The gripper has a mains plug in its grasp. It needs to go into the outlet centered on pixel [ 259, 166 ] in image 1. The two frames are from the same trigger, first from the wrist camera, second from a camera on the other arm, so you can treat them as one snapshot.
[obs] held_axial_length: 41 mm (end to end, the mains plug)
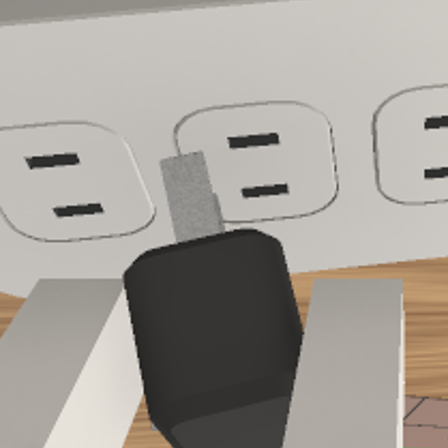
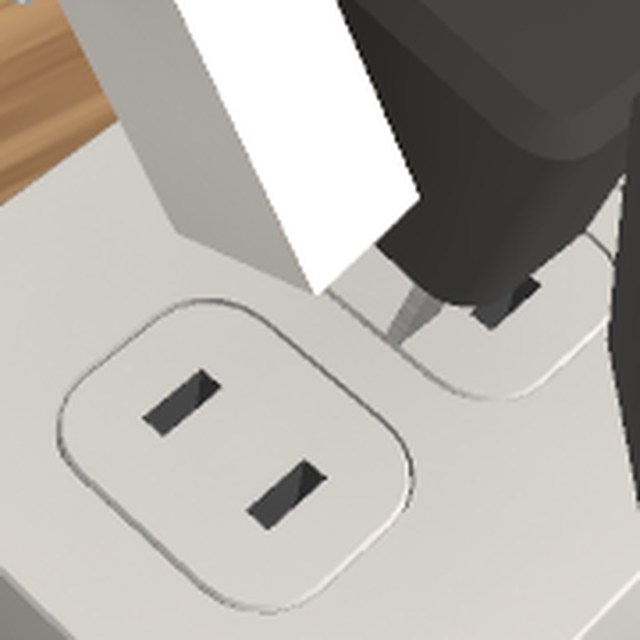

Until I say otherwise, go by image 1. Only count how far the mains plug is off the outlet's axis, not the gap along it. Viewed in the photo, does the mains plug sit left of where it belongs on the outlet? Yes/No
Yes
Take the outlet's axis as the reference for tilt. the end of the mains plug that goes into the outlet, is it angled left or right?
left
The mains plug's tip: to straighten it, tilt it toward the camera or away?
Away, by 7°.
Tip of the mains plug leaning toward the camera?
Yes
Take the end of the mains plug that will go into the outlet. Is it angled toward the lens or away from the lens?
Toward the lens
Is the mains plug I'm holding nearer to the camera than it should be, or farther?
It's nearer than it should be.
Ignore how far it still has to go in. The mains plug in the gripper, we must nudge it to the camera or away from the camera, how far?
Away from the camera, 1.7 mm.
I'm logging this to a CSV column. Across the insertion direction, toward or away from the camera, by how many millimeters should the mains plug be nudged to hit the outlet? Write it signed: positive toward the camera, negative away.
-1.7
